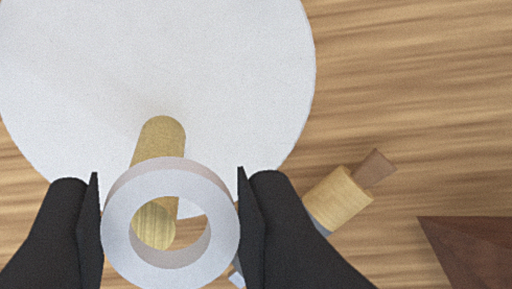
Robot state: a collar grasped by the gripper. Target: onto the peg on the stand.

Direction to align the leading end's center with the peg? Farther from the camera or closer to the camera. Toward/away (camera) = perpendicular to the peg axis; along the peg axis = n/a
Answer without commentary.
Farther

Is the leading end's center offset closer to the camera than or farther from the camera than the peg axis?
Closer

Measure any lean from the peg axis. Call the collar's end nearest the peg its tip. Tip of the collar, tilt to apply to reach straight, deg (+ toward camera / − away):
3.1°

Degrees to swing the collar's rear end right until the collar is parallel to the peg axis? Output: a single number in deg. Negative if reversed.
-5.2

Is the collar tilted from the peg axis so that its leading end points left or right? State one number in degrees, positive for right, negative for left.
-5.2

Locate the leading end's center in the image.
(169, 216)

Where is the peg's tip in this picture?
(143, 228)

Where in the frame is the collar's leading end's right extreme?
(233, 226)

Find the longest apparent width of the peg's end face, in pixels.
65

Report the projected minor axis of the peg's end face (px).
55

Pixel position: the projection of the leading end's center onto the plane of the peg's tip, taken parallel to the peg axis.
(171, 198)

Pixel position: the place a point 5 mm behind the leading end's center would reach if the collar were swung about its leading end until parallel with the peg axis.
(166, 232)

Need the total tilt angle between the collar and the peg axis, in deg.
6.0
